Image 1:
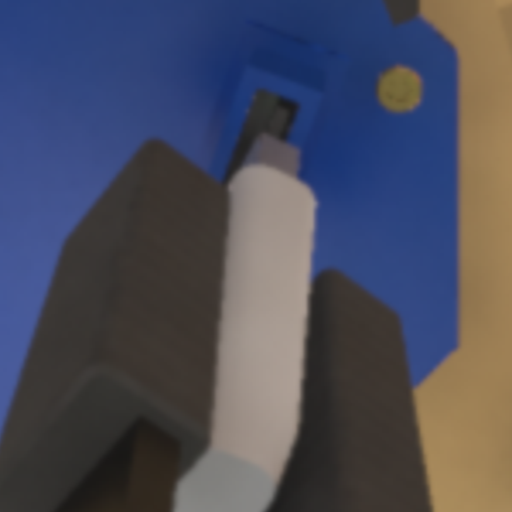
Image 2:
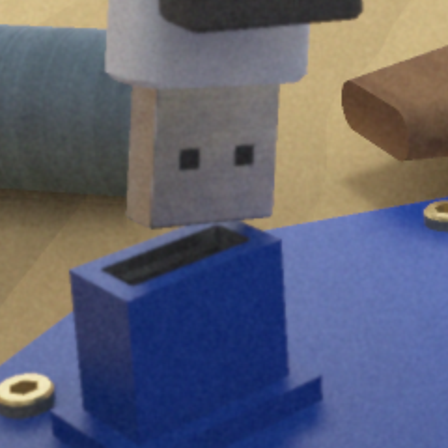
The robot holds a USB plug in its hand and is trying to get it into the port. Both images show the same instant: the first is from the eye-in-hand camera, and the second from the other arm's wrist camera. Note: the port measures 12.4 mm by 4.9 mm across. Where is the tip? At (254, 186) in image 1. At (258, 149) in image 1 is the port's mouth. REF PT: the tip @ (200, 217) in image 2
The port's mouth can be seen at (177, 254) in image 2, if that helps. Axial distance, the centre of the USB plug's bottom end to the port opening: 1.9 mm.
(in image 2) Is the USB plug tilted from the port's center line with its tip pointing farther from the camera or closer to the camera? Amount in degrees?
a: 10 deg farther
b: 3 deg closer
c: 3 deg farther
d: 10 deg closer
d
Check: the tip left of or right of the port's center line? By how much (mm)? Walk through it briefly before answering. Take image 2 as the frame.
Tip at (200, 217), port at (177, 254)
Gap along the axis ≈ 1.9 mm
Pushed straight in, it lands at (201, 238)
Its miss has a component of 25.8 px right
Scale that way ≈ 11.91 px/mm
Offset = 25.8 / 11.91 = 2.2 mm
Answer: 2.2 mm right
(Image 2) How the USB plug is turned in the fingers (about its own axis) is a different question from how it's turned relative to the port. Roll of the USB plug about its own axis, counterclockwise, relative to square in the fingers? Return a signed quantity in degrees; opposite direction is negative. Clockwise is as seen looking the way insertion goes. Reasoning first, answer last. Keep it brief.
Across its tip, its midline runs from (137, 224) to (260, 211)
Square in the fingers, that would run from (131, 220) to (266, 215)
So it's rolled about 12° counterclockwise
Answer: 12
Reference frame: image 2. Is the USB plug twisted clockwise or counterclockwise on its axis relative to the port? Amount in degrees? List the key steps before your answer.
Across its tip, its midline runs from (137, 224) to (260, 211)
Matched to the port, that would run from (141, 226) to (255, 210)
So it's rolled about 7° clockwise
Answer: 7 deg clockwise
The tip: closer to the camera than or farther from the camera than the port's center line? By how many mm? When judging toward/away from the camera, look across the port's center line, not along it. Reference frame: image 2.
2.7 mm farther
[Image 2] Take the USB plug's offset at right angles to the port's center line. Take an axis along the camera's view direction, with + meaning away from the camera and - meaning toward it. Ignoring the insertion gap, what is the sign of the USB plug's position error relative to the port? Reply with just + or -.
+
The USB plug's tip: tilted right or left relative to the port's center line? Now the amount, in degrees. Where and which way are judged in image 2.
7 deg left
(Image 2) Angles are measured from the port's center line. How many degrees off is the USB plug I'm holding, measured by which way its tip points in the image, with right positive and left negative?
-7°
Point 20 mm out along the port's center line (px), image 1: (242, 200)
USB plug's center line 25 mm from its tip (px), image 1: (233, 316)
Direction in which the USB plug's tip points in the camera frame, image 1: [0.02, -0.44, 0.90]
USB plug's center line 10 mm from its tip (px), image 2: (206, 102)
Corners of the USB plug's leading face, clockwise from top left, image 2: (124, 218), (246, 206), (273, 217), (150, 230)
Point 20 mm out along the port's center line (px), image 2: (159, 26)
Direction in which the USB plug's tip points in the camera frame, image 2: [-0.06, 0.99, 0.11]
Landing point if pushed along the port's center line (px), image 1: (256, 182)
